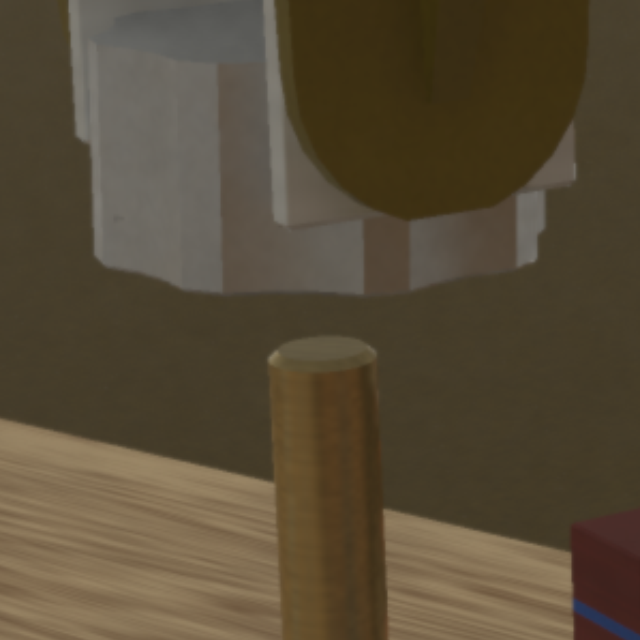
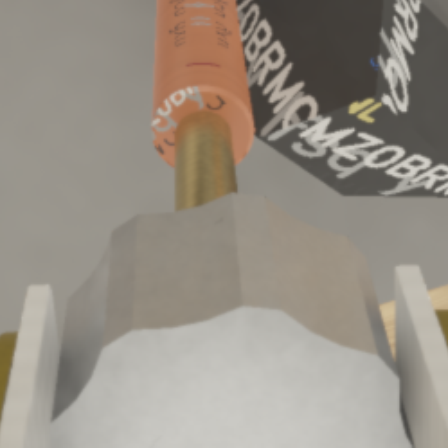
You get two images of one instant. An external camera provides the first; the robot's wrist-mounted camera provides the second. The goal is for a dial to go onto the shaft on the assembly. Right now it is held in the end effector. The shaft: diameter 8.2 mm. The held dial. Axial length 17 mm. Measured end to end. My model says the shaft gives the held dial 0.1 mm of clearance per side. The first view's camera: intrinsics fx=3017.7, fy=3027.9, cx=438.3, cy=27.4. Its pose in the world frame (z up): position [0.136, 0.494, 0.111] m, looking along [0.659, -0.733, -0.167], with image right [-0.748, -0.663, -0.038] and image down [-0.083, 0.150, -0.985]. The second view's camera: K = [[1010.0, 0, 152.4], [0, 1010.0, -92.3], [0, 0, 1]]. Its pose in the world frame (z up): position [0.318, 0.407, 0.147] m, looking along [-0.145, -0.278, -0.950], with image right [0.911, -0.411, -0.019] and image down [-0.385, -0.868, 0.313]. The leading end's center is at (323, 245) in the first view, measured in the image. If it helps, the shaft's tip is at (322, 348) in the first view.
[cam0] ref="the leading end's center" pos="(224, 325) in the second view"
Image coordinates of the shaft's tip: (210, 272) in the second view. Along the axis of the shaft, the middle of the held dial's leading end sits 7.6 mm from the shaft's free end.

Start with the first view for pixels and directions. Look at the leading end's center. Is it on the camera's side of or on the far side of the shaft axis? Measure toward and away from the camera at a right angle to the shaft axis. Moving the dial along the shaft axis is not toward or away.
far side
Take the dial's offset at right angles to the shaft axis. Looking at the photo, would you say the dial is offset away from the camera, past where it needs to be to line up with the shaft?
Yes
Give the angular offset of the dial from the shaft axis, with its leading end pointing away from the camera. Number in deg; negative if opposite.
-1
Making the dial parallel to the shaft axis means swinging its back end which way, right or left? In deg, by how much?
left, 1°
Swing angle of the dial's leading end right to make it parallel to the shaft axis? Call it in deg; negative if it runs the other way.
1
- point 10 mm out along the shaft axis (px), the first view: (316, 219)
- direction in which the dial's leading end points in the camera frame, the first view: [0.01, 0.99, 0.15]
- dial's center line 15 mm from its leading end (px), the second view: (232, 441)
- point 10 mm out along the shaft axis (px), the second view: (213, 334)
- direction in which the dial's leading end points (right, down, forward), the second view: [0.01, -0.34, 0.94]
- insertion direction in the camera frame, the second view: [0.02, -0.31, 0.95]
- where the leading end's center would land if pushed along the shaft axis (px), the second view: (221, 279)
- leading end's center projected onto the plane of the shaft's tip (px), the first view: (327, 342)
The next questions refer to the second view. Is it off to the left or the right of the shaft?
right
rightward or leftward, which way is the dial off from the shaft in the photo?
rightward
